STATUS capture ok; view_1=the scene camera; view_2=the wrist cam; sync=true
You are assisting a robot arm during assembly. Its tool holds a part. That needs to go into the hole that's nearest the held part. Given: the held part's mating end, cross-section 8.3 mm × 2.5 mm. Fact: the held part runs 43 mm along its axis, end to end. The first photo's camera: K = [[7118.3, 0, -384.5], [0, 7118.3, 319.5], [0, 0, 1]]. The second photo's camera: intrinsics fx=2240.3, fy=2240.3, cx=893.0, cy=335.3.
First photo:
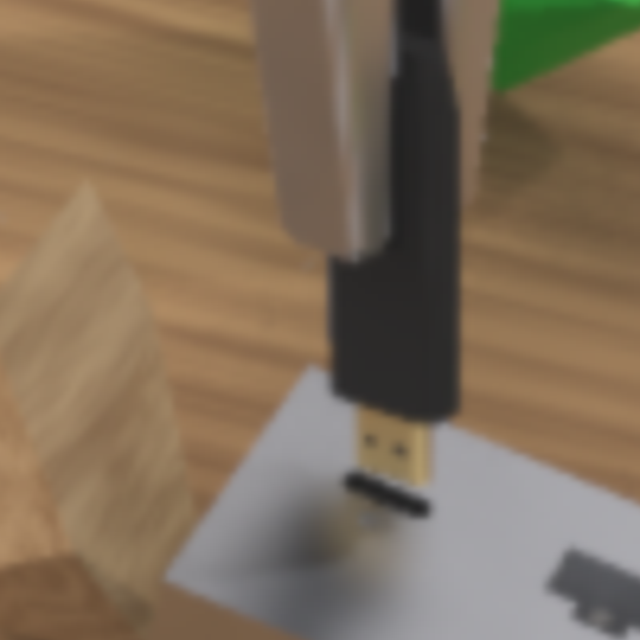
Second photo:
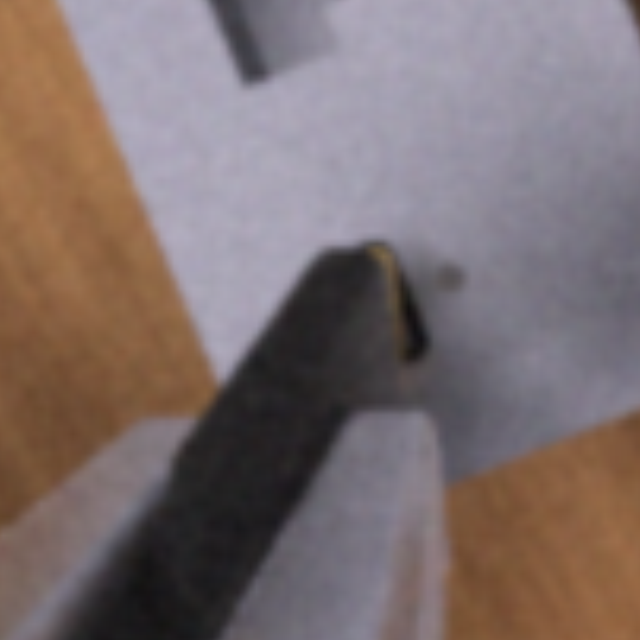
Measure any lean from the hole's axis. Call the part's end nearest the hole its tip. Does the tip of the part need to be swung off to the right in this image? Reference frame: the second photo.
No.
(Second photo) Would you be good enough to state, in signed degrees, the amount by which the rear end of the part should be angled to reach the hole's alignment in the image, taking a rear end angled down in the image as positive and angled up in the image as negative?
-20°
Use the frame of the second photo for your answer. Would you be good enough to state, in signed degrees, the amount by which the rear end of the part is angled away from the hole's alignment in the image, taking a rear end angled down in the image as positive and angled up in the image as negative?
+20°
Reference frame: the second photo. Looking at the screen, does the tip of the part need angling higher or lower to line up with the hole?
Lower
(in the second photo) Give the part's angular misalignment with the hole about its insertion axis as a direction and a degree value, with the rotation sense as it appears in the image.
clockwise 20 deg
